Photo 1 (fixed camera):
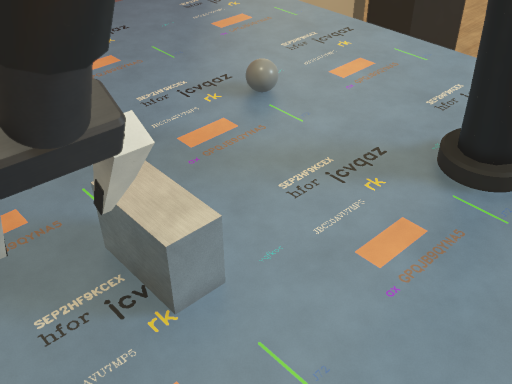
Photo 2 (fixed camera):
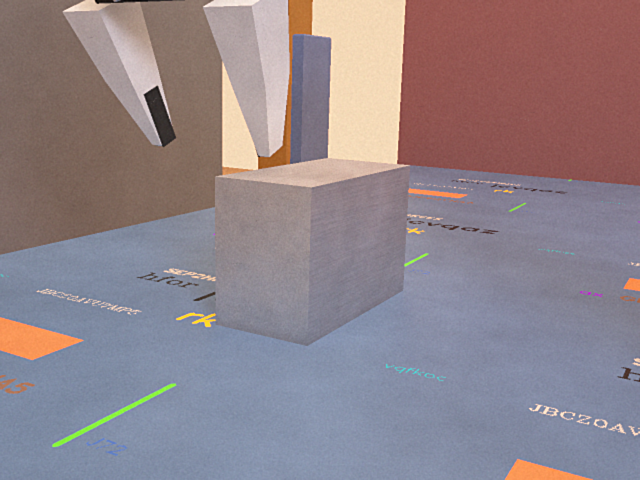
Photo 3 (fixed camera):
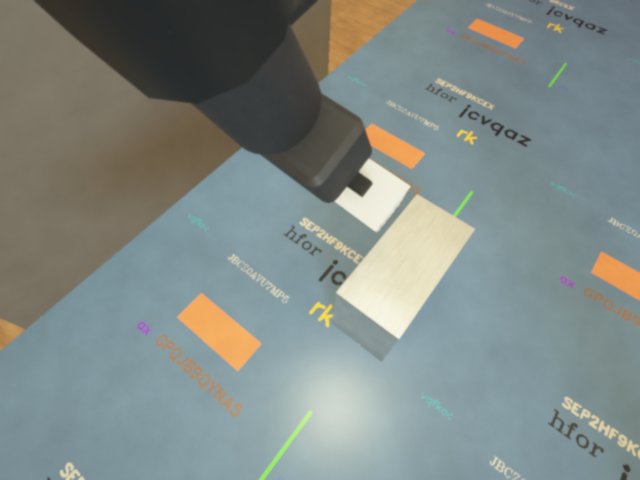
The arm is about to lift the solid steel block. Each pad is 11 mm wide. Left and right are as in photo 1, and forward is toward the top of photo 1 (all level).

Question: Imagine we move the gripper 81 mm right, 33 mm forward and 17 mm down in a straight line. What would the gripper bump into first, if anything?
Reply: The solid steel block
